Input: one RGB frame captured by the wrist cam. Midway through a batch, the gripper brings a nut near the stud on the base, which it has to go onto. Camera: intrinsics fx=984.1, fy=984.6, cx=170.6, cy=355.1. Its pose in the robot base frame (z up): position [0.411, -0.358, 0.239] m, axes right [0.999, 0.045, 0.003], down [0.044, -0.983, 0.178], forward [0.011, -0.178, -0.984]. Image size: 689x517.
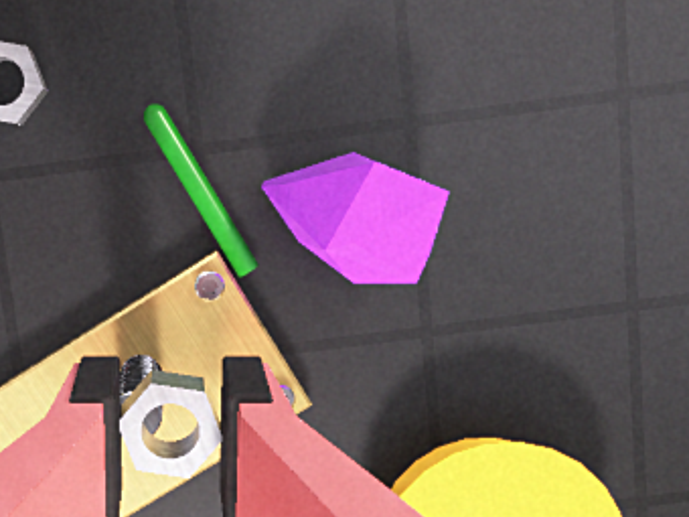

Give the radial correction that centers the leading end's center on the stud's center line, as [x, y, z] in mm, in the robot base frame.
[-6.3, -2.4, 0.0]

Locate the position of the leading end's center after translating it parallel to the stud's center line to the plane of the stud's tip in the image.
(170, 406)

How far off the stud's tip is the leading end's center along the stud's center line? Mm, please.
Hard to tell from nearly end-on: roughly 2 to 21 mm. A side view would help.

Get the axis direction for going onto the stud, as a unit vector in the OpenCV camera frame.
[0.00, -0.18, 0.98]

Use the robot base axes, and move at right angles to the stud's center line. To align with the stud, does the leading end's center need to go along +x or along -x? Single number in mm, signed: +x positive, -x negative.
-6.3

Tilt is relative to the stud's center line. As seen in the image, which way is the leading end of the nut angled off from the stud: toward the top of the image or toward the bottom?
top

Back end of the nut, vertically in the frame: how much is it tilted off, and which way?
6°, down

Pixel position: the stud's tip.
(136, 416)

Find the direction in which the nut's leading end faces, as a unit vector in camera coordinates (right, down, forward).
[0.00, -0.28, 0.96]

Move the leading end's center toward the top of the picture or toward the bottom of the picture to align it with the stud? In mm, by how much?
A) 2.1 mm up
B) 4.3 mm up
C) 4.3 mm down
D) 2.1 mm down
D

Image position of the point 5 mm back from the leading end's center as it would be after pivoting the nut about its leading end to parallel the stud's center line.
(170, 421)

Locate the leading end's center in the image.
(170, 414)
